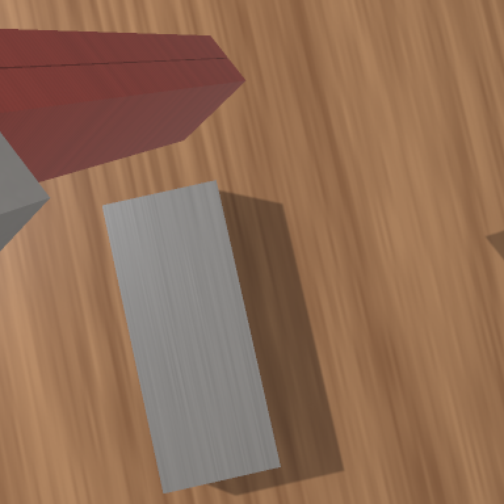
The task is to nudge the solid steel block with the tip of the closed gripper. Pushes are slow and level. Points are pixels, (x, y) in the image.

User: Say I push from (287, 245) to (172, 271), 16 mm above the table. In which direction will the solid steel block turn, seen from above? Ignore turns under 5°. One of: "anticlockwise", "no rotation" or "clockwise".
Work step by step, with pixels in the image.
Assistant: In the image, it goes mostly left.
The center of mass is at (191, 330).
The push's line passes above the center of mass.
Pushing left, above the center of mass, turns it counterclockwise.
Answer: anticlockwise
